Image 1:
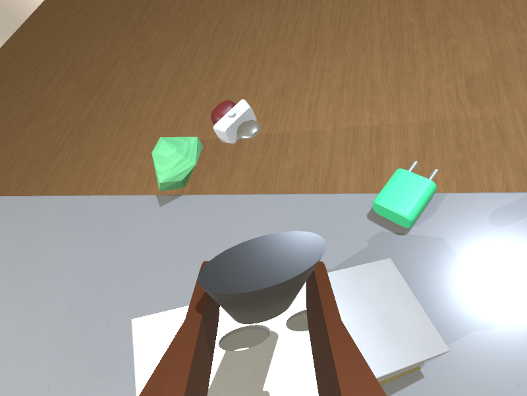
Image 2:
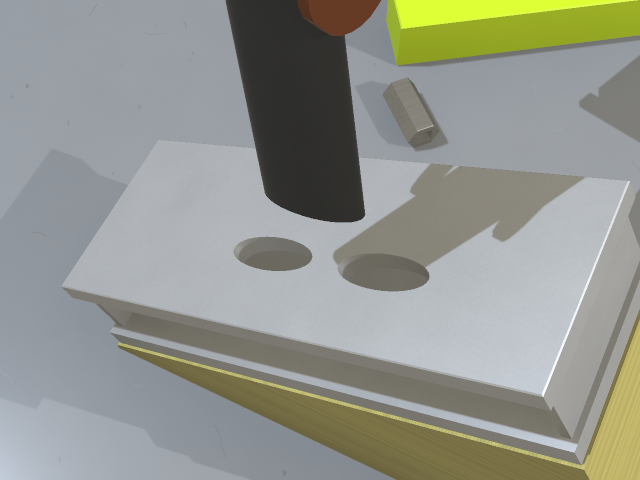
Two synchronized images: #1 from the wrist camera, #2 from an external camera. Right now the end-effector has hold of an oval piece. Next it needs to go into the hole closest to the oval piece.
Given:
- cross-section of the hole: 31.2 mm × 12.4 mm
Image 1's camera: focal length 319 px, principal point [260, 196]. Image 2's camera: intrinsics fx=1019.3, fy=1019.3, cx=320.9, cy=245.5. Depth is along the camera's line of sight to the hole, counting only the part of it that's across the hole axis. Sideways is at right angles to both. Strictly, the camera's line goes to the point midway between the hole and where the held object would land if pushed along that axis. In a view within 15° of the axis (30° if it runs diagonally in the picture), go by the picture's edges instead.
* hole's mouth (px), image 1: [245, 337]
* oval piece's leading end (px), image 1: [263, 308]
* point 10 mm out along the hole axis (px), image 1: [247, 331]
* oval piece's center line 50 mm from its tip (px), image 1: [263, 293]
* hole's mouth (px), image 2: [382, 271]
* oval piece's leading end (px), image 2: [313, 202]
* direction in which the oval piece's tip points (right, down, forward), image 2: [0.11, 0.71, 0.70]
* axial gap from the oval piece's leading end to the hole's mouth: 33.3 mm
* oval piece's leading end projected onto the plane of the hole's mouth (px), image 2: [363, 273]
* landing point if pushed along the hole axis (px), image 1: [253, 332]
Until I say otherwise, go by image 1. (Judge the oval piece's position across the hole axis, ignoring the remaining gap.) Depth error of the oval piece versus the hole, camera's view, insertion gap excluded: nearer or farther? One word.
farther
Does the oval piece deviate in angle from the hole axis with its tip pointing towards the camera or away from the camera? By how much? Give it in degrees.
away, 19 degrees
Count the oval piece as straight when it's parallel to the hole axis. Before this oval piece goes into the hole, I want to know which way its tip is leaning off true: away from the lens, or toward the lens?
Away from the lens
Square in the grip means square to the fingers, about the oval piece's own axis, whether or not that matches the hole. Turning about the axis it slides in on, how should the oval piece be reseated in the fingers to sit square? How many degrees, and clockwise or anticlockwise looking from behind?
18 degrees clockwise
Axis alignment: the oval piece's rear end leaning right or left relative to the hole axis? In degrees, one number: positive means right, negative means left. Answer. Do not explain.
-3
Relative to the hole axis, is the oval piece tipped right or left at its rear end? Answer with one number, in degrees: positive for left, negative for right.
3
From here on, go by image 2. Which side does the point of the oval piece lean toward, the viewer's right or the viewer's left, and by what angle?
The viewer's left, 19°
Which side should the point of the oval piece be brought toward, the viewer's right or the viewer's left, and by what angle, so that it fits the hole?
The viewer's right, 19°
